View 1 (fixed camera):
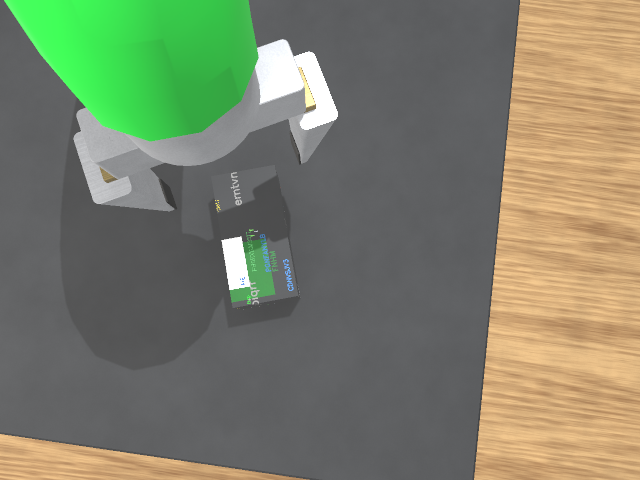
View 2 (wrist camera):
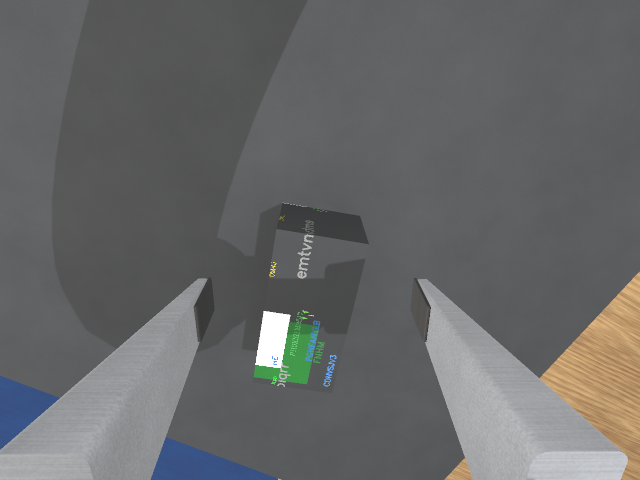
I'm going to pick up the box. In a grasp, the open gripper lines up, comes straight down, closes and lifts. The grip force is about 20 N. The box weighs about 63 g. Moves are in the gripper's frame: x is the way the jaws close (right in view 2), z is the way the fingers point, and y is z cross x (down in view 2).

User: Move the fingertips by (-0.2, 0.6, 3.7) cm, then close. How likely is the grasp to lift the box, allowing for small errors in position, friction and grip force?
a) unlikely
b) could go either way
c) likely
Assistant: b
